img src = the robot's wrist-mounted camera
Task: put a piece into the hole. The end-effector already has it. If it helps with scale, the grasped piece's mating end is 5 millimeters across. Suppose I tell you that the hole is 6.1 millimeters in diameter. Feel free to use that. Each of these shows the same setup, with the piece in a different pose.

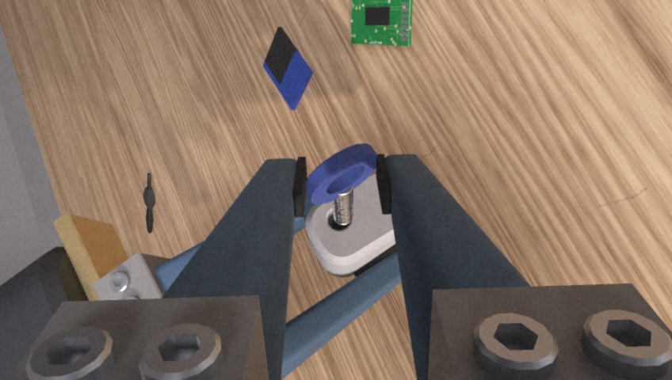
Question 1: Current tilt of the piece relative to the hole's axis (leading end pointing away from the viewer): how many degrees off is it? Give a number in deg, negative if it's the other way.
0
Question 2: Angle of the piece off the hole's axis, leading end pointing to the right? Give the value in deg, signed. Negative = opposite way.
0
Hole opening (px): [338, 218]

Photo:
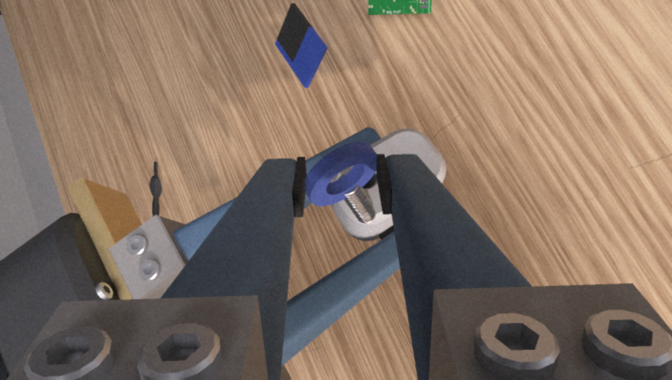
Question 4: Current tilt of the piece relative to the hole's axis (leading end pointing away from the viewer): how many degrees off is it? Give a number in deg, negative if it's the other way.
2
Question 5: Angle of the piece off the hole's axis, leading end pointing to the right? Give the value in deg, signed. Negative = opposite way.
12
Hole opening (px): [365, 176]

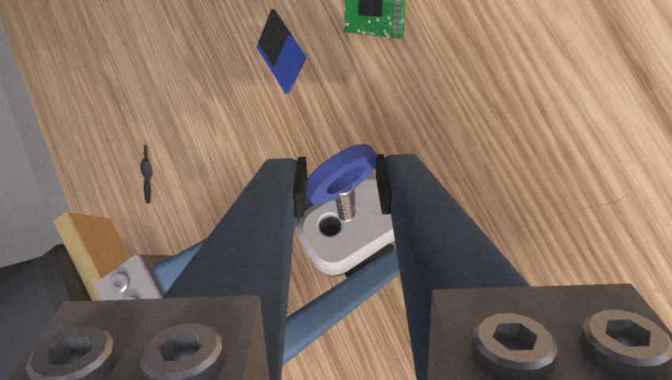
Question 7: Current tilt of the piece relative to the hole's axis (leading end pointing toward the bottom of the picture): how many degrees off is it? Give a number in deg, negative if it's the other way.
3
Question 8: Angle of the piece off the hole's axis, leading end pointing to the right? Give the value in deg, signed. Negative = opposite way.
2
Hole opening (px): [329, 224]

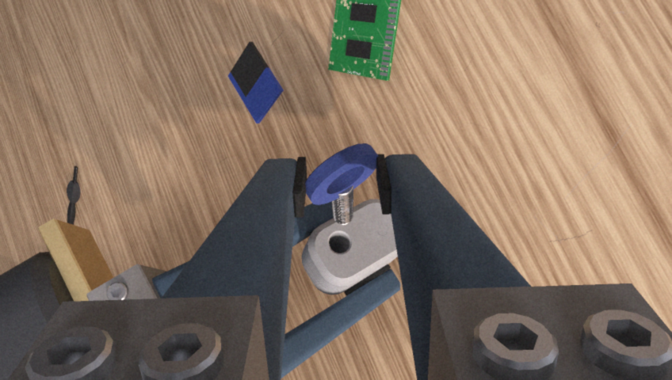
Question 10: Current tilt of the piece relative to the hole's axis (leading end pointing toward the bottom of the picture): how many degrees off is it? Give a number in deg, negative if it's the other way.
0
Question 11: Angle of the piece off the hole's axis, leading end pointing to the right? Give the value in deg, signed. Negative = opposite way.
11
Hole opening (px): [339, 242]

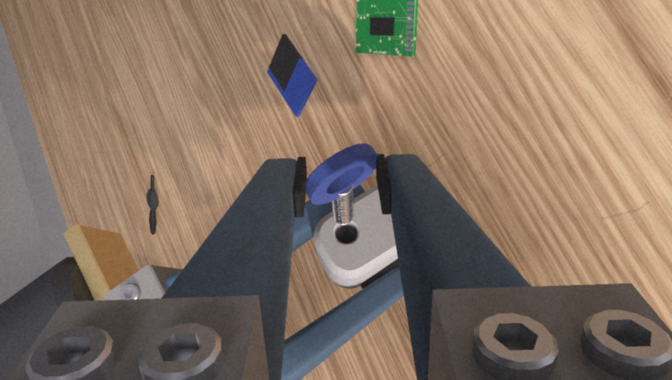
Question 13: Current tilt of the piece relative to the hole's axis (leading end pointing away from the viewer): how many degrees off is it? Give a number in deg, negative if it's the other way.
0
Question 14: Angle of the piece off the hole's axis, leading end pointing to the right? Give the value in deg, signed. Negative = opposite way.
0
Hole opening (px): [346, 232]
